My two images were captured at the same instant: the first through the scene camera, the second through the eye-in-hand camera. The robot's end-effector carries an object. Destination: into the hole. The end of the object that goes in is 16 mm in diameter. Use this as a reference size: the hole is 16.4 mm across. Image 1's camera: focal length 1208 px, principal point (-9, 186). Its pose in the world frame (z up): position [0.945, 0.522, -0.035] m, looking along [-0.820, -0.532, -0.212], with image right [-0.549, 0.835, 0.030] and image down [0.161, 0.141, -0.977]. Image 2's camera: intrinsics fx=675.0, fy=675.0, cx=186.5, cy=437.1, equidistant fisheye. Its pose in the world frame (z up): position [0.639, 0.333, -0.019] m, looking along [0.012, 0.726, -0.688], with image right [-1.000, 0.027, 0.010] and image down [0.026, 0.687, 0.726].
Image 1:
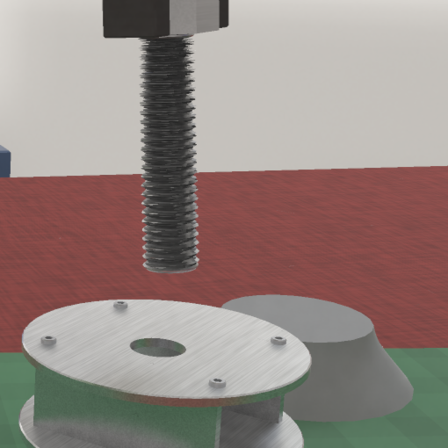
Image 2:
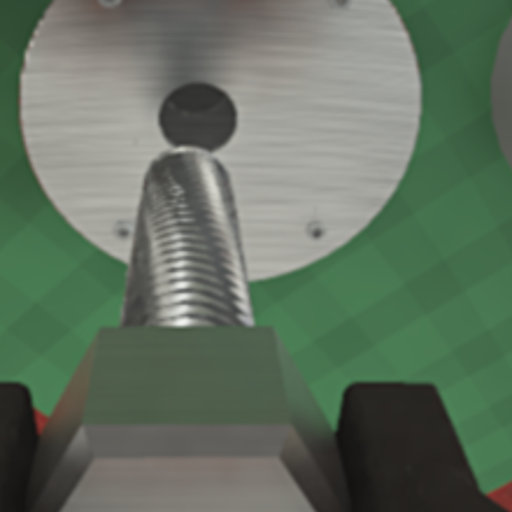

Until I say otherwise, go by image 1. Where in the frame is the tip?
(170, 267)
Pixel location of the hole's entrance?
(157, 347)
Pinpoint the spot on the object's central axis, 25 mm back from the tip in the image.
(169, 180)
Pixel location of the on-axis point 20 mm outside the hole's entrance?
(161, 281)
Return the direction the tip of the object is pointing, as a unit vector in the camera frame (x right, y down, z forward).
[0.04, 0.98, 0.17]
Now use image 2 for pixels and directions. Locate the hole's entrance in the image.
(198, 119)
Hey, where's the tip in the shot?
(187, 186)
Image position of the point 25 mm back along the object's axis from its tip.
(187, 246)
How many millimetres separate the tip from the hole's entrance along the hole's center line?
26 mm
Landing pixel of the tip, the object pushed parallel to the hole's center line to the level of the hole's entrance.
(185, 136)
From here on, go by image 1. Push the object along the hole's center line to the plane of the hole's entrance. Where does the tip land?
(165, 352)
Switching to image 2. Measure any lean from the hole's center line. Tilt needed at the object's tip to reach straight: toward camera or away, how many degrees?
Toward, 5°
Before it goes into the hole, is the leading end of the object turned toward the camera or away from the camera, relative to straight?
away
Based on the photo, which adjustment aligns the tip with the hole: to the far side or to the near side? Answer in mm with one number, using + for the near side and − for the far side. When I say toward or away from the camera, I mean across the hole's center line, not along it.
4
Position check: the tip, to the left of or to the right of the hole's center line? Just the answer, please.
left
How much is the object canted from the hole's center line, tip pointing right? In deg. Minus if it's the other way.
0
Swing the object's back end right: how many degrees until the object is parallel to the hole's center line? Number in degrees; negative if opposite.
0
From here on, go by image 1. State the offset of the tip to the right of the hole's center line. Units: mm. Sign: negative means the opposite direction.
2
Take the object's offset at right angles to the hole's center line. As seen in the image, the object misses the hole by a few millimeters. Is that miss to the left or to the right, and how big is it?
To the right, 2 mm
